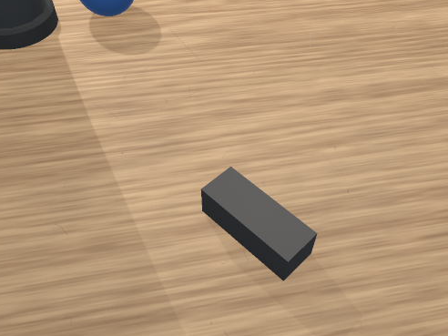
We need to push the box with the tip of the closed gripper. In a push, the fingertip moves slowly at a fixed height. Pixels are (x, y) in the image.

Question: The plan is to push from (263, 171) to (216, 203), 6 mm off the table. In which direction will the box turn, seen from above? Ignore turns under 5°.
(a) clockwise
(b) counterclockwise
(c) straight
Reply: b
